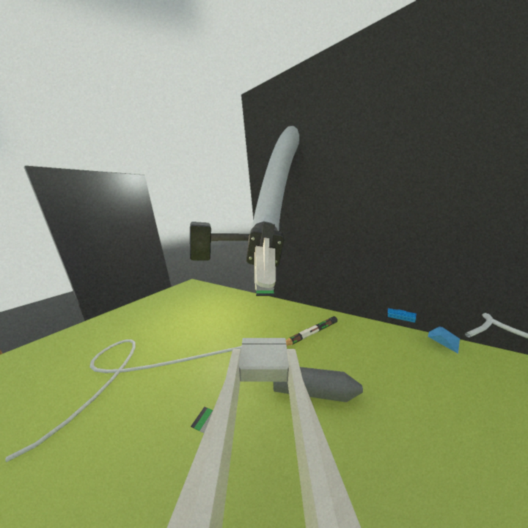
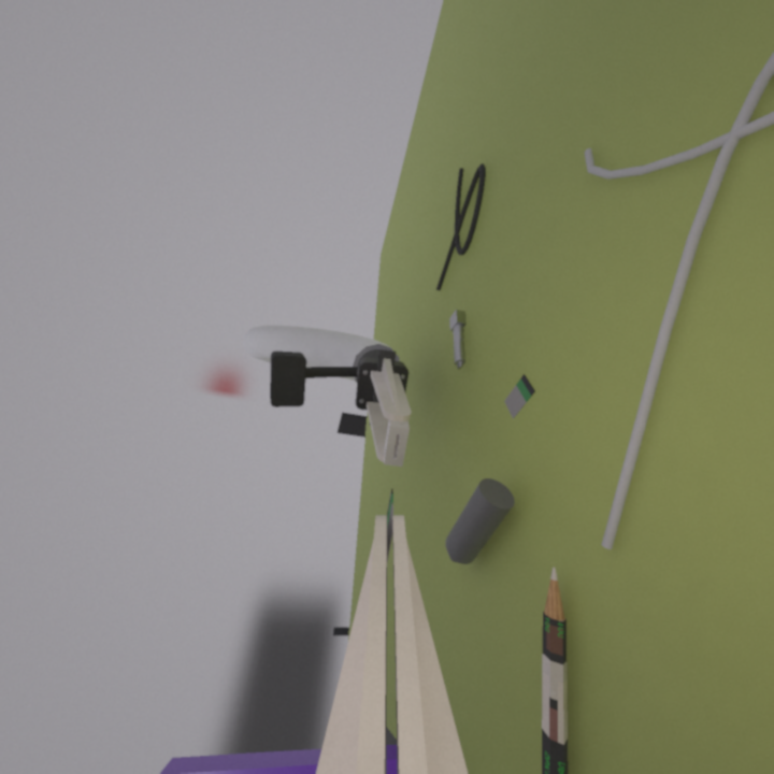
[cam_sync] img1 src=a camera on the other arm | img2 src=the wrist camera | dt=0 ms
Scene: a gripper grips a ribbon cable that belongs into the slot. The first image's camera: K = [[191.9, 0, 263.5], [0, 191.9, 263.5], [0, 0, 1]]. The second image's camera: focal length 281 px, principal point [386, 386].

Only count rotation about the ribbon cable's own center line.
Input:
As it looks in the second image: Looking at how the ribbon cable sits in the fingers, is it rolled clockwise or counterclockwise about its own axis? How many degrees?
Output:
Clockwise, 9.0 degrees

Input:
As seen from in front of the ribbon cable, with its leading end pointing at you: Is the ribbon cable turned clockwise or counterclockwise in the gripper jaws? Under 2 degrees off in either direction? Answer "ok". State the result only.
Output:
Counterclockwise

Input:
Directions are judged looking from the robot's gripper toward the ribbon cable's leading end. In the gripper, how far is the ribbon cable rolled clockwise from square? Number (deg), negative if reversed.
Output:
9.0
